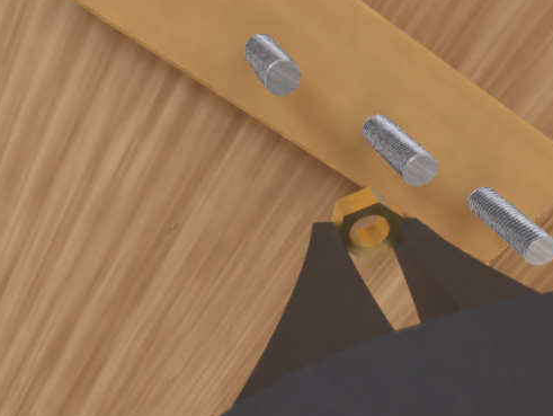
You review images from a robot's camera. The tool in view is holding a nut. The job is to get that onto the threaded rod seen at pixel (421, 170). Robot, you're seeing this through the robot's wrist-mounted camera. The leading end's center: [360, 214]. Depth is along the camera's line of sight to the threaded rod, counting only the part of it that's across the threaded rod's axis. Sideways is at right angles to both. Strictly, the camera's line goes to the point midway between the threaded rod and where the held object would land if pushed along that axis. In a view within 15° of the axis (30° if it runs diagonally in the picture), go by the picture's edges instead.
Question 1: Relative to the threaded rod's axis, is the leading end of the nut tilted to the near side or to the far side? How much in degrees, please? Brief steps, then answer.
If it were straight, the nut would be seen about 31° from end-on
It's seen about 37° from end-on
Its back end leans 37 - 31 = 6° to the far side, so its leading end points to the near side
=> 6 degrees to the near side
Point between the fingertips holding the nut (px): [360, 228]
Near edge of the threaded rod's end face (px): [411, 159]
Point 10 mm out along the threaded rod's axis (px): [446, 194]
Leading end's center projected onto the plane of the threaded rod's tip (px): [352, 203]
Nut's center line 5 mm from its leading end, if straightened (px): [369, 228]
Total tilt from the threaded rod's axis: 7 degrees
